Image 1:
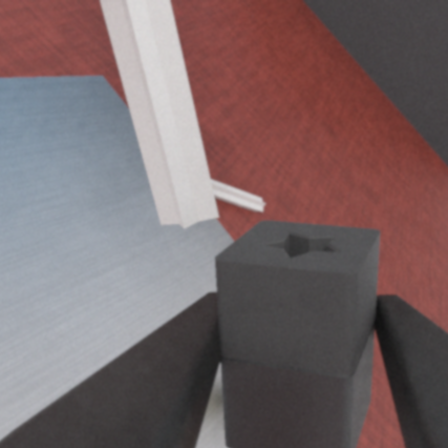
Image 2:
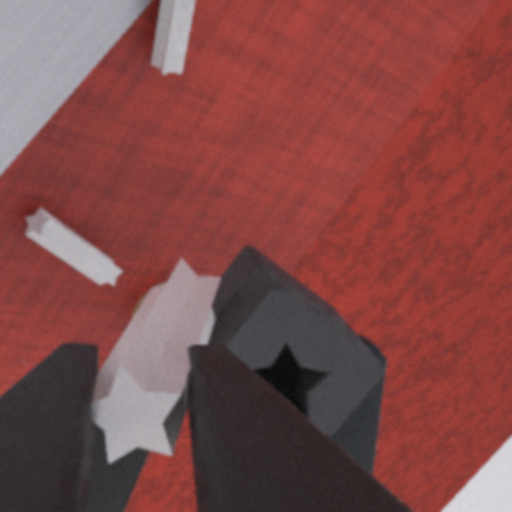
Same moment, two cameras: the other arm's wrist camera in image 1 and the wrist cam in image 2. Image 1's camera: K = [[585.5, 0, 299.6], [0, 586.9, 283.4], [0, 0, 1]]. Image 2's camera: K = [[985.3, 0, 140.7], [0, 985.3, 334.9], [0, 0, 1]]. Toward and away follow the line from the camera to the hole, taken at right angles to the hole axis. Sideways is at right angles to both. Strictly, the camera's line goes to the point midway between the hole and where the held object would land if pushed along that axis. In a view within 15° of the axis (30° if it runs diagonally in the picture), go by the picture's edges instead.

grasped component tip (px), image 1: [192, 217]

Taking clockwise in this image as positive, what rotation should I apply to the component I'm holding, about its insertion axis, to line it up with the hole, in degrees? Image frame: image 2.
+12°

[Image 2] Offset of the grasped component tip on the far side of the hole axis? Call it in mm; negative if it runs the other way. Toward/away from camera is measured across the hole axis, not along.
-20.9

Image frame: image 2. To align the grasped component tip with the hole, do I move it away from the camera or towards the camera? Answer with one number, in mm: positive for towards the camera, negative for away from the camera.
-20.9
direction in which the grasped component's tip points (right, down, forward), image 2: [0.15, -0.27, 0.95]
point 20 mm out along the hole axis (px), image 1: [303, 125]
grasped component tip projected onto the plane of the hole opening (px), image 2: [187, 290]
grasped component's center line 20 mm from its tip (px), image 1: [165, 109]
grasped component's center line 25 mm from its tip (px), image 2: [168, 336]
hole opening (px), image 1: [303, 243]

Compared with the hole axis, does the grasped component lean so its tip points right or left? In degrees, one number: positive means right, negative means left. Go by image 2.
9

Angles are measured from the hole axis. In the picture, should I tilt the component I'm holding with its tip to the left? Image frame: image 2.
Yes
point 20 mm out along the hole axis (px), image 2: [306, 430]

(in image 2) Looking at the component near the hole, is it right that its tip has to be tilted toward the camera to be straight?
Yes
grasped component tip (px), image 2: [188, 293]
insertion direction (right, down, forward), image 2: [-0.02, -0.28, 0.96]
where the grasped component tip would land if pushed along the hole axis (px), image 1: [192, 227]
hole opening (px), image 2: [284, 385]

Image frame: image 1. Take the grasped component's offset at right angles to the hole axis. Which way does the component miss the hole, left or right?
left

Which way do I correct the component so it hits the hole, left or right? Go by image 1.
right

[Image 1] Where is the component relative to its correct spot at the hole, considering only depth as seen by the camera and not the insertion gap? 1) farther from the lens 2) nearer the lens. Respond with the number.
1
